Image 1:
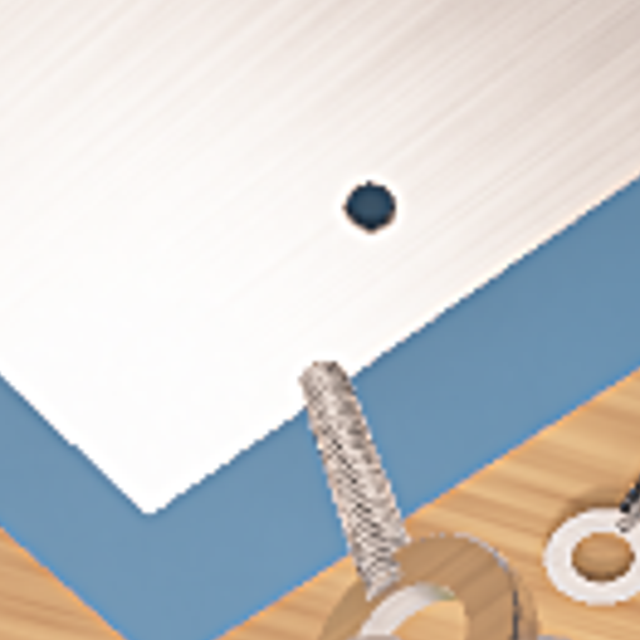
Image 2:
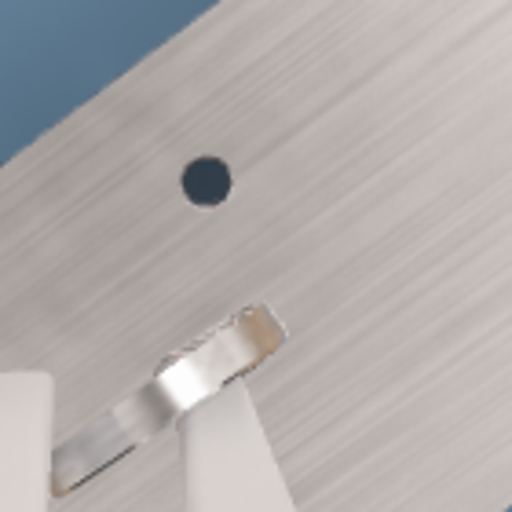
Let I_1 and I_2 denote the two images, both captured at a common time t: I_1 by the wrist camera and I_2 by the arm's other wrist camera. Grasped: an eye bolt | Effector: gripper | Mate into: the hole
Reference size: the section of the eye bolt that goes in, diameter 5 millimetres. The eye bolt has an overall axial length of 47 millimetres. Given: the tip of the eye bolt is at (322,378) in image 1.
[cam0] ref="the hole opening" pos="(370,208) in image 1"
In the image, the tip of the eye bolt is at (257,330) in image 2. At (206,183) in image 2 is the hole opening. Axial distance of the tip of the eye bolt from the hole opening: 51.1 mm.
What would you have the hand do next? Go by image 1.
Tilt the eye bolt's tail end 17° left and 6° towards the camera, pivoting on its leading end. Move the eye bolt 2 mm right and 3 mm away from the camera. Then guide it straight in.
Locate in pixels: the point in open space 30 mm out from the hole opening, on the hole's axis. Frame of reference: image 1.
(356,313)
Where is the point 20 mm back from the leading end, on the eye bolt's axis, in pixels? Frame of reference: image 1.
(369,514)
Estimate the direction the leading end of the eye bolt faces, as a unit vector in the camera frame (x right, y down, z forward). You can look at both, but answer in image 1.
[-0.27, -0.63, 0.73]
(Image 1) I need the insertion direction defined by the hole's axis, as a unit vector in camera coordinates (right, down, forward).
[0.00, -0.53, 0.85]
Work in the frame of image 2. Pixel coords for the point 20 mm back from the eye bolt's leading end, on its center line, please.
(211,364)
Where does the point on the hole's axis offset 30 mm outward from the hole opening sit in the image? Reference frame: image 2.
(222,241)
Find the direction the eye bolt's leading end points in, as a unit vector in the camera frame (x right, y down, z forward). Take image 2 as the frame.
[0.27, -0.05, 0.96]
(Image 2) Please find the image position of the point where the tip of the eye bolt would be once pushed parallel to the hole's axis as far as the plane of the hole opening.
(222,210)
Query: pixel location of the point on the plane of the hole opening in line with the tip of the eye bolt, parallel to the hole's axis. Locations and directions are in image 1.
(354,182)
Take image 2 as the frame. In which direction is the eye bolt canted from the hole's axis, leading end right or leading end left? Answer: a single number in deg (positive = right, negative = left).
16
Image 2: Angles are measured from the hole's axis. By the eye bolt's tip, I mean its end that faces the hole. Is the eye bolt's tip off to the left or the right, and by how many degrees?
The right, 16°
